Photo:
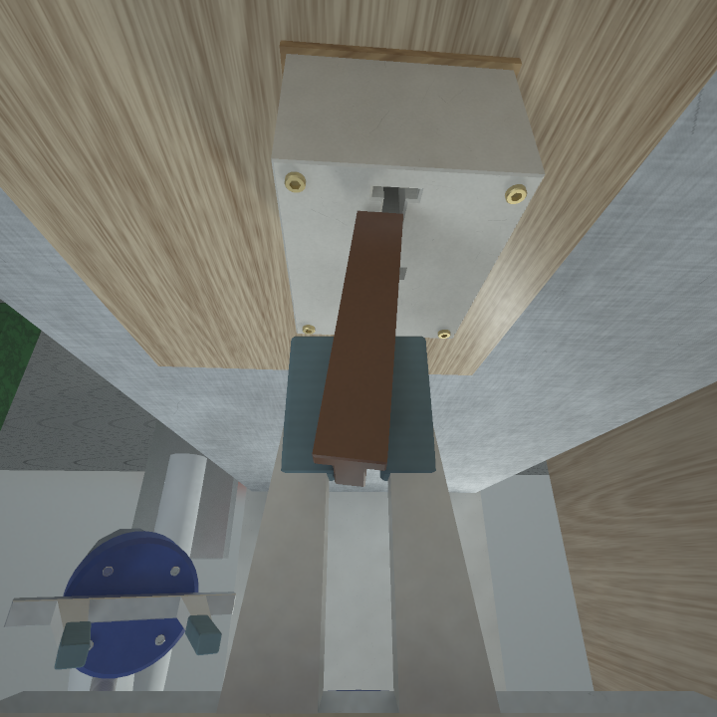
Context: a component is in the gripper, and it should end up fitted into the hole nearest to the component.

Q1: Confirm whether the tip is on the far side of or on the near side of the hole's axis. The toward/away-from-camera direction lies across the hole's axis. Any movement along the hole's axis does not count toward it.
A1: Far side
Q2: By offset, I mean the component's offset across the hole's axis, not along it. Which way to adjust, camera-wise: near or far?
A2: Near.
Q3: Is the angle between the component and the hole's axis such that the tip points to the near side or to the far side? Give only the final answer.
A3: Far side
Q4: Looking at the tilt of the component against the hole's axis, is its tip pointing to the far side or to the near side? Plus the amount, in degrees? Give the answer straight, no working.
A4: 11° to the far side
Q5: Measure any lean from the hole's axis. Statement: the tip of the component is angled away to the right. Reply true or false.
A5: true
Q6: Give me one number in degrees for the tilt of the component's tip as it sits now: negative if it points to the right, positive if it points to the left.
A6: -5°
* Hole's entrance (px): (393, 207)
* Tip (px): (379, 231)
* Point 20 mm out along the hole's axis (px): (396, 265)
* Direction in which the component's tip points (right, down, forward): [0.11, -0.80, 0.59]
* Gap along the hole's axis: 6 mm
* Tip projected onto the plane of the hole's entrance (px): (378, 215)
